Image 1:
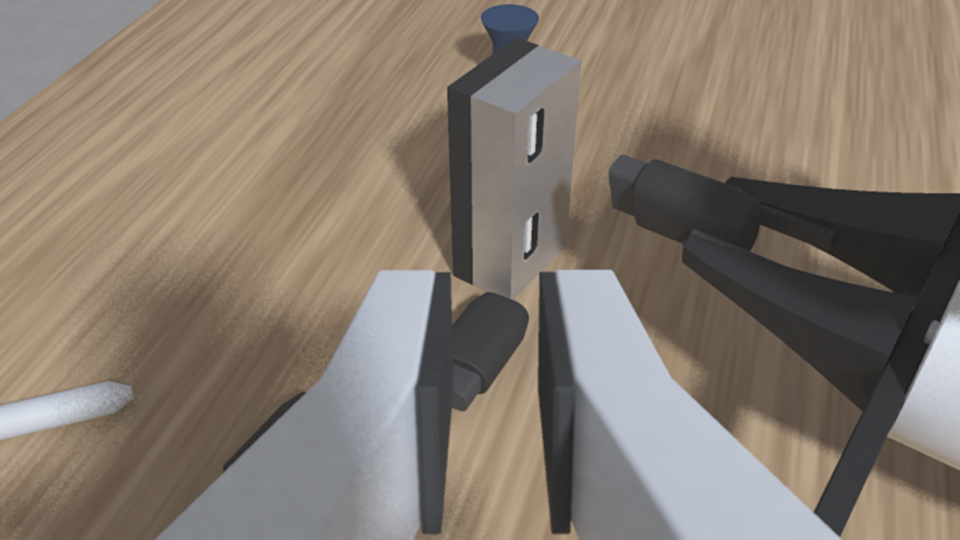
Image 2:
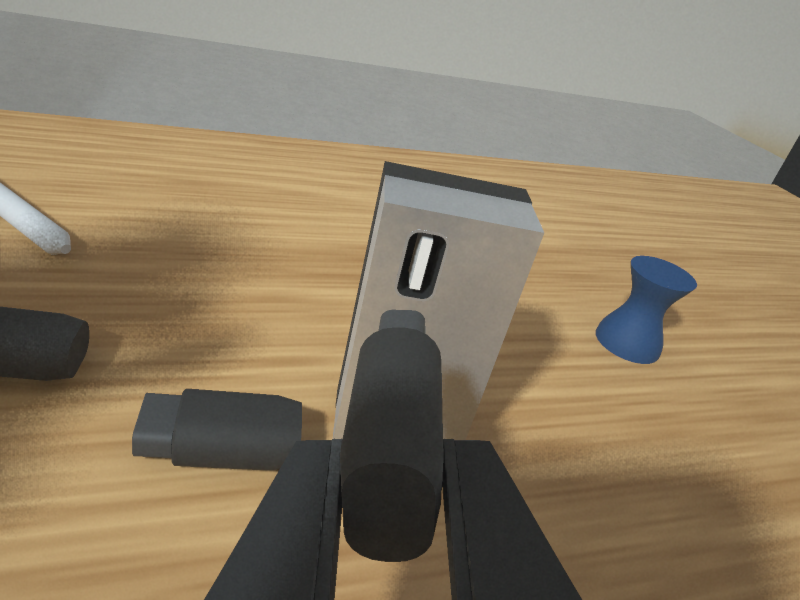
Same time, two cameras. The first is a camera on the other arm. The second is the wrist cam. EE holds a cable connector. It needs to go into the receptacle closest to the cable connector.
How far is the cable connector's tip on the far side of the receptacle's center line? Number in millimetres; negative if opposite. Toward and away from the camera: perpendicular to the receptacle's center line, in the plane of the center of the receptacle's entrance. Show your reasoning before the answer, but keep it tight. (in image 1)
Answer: Image 1: tip at [617, 181], receptacle at [535, 135]
Image 2: tip at [402, 348], receptacle at [421, 266]
Let g be the gap along the axis, d the offset away from image 1's camera, and s the offset downward in image 1
s ≈ 3.5 mm
In image 1 it looks 24.8 mm out along the axis: 0.9 g + 0.43 d = 24.8
In image 2 it looks -4.4 mm across the axis (right is positive): 0.56 d - 0.83 s = -4.4
Solving: g = 28.8 mm, d = -2.7 mm
So: -2.7
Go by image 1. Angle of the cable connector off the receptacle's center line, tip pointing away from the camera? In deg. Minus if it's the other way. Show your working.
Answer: If it were straight, the cable connector would be seen about 70° from end-on
It's seen about 64° from end-on
Its tail end leans 70 - 64 = 6° toward the camera, so its tip points away from the camera
So: 6
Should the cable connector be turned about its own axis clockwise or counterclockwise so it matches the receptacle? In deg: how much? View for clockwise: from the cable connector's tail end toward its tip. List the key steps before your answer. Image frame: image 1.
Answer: Across its tip, its midline runs from [609, 190] to [625, 172]
Matched to the receptacle, that would run from [609, 188] to [625, 174]
So it's rolled about 12° counterclockwise
So: Clockwise, 12 degrees
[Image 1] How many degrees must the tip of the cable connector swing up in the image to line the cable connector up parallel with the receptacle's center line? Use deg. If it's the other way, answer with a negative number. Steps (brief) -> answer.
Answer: Tip at [617, 181]
30 mm back along its center line: [719, 220]
If it were straight, that would be at [722, 222]
The difference has a component of 1.4 px up in the image
At about 4.02 px/mm, that's 1.4 / 4.02 = 0.3 mm
Its tail end leans asin(0.3 / 30) = 1° that way, so its tip points down in the image
So: 1
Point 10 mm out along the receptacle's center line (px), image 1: [566, 147]
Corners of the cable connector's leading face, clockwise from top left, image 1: [623, 150], [627, 193], [612, 211], [607, 169]
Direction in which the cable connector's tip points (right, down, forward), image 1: [-0.77, -0.37, 0.52]
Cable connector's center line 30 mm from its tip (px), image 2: [392, 468]
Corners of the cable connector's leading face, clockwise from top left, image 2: [380, 308], [425, 309], [423, 385], [380, 384]
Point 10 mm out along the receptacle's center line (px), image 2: [423, 291]
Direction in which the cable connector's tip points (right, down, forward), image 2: [0.06, -0.47, 0.88]
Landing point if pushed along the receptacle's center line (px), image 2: [400, 267]
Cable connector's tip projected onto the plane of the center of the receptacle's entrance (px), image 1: [527, 145]
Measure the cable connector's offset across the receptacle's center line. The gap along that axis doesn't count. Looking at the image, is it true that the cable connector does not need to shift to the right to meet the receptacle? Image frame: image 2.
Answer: No
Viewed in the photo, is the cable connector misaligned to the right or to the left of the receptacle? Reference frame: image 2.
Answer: Left
